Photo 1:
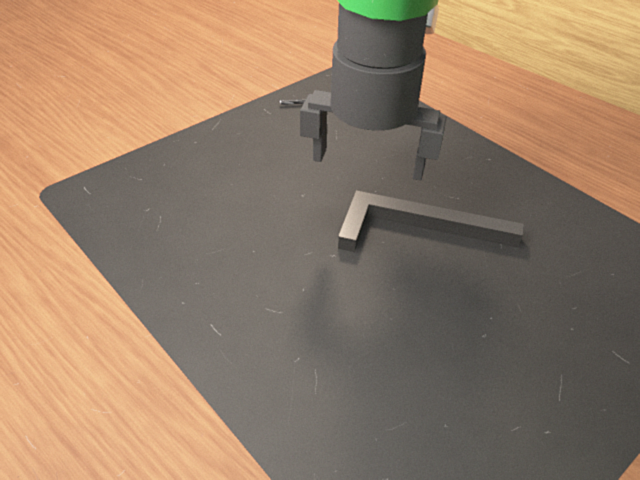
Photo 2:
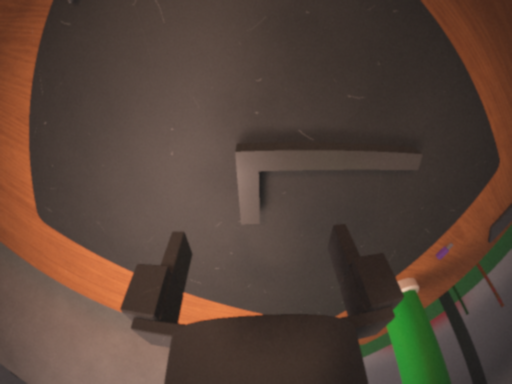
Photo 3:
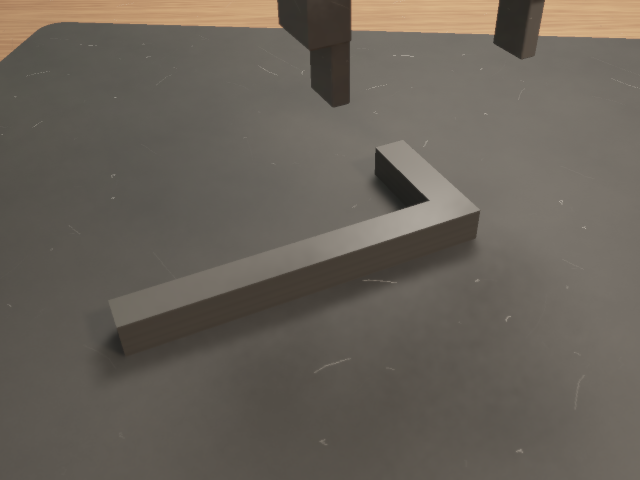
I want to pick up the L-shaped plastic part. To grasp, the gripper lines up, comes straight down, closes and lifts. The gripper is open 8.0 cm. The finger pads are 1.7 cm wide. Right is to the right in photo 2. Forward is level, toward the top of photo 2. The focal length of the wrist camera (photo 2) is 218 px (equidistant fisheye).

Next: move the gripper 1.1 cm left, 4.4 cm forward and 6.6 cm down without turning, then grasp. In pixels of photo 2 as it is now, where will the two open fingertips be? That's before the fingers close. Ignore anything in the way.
[186, 130] and [298, 124]

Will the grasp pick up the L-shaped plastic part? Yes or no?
No
